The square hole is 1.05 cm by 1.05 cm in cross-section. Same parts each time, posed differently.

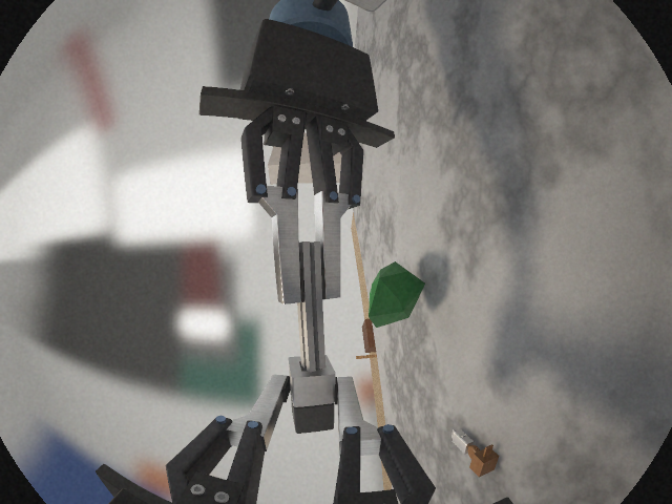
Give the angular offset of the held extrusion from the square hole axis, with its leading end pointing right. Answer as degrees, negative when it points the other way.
2.6
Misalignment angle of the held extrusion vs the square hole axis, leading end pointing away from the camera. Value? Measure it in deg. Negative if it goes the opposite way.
-4.7
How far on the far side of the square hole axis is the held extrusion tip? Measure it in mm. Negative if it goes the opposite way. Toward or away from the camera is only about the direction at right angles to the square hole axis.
-3.6
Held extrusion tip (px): [313, 366]
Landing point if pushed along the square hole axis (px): [313, 368]
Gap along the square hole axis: 1.0 mm

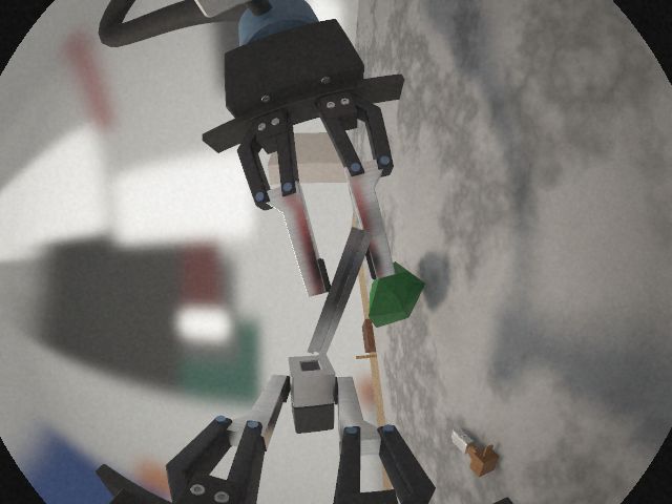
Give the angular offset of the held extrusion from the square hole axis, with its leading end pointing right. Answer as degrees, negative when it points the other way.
-17.2
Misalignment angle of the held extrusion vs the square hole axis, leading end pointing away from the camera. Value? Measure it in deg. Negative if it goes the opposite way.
9.4
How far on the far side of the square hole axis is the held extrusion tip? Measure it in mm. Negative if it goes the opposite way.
-2.0
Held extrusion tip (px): [317, 350]
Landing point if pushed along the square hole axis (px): [317, 367]
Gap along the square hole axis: 11.1 mm

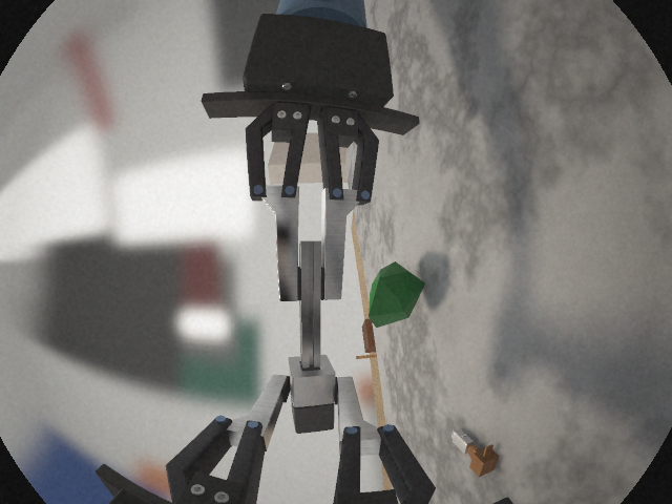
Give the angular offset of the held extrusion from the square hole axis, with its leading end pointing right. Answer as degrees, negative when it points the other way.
0.0
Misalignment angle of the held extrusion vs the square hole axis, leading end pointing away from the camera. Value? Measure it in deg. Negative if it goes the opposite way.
0.0
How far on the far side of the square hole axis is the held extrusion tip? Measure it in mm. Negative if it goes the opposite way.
0.0
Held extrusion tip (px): [310, 363]
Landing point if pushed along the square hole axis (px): [310, 365]
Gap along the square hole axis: 1.6 mm

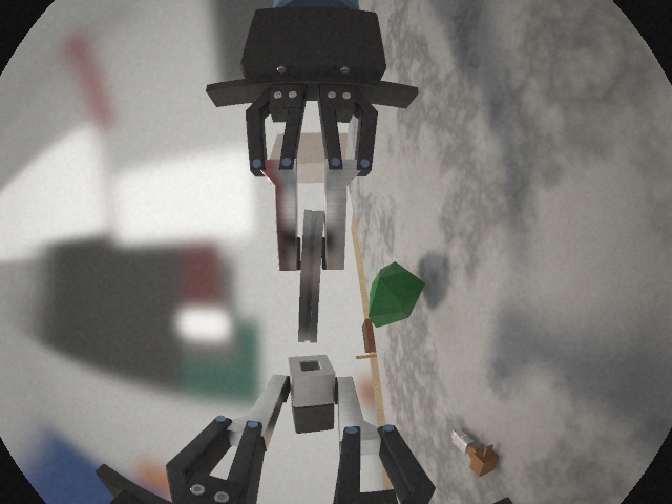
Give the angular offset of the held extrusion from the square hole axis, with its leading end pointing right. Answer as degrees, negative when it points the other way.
-2.7
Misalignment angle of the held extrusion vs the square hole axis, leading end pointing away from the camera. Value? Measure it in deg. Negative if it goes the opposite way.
-0.4
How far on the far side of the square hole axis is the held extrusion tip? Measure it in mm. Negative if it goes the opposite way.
0.4
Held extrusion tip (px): [307, 338]
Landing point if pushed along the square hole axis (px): [307, 365]
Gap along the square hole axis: 16.9 mm

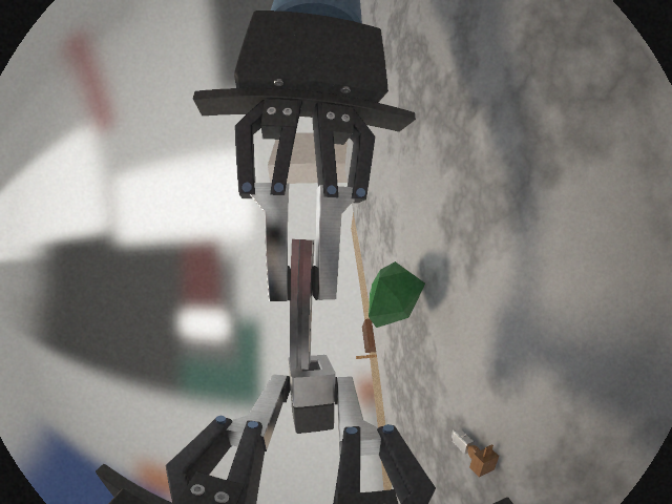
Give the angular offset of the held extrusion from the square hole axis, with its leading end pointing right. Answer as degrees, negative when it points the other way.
-1.9
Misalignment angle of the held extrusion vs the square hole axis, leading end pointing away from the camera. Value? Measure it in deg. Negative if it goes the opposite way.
0.3
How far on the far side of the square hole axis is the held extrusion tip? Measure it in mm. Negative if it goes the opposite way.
-2.6
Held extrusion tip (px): [300, 364]
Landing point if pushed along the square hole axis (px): [300, 367]
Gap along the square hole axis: 2.3 mm

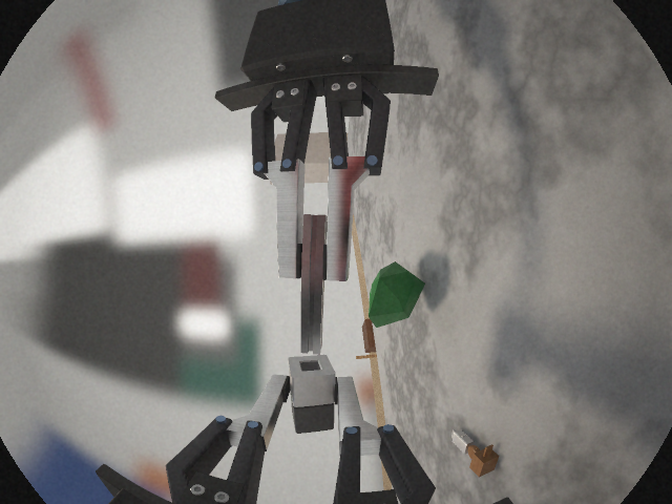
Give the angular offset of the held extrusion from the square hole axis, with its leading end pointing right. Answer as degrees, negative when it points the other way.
-1.5
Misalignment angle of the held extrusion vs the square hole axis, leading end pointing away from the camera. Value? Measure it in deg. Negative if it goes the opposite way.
2.6
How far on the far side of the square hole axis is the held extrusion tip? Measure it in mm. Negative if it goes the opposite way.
-6.5
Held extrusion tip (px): [311, 349]
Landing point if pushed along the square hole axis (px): [312, 371]
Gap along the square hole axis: 13.9 mm

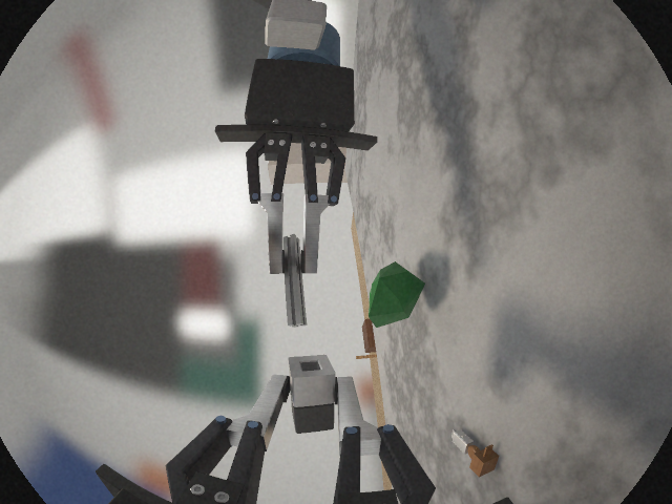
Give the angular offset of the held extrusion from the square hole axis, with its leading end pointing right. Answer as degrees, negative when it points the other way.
4.6
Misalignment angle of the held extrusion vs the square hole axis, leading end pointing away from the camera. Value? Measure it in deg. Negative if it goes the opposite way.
-31.4
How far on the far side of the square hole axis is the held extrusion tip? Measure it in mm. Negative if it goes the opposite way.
30.8
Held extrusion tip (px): [297, 325]
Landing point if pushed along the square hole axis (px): [298, 343]
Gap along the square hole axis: 13.5 mm

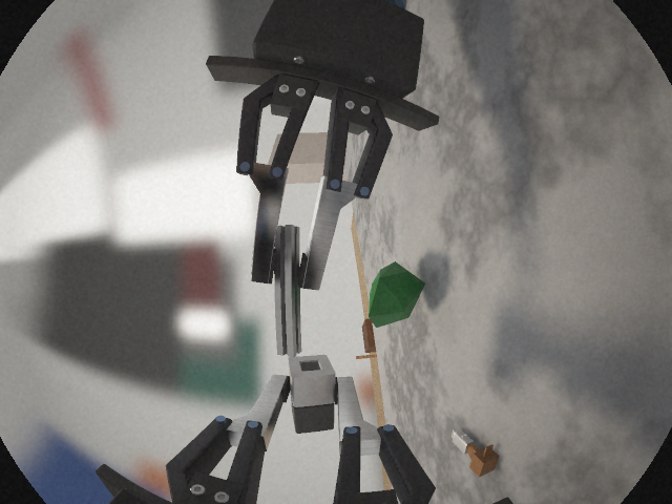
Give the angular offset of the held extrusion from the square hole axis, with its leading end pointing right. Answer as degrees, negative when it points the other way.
0.4
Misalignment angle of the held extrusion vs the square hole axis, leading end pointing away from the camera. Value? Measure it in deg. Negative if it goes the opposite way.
-6.5
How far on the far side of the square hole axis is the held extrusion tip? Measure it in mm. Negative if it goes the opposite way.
-2.3
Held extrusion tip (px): [289, 353]
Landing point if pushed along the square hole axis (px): [290, 367]
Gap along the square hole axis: 9.5 mm
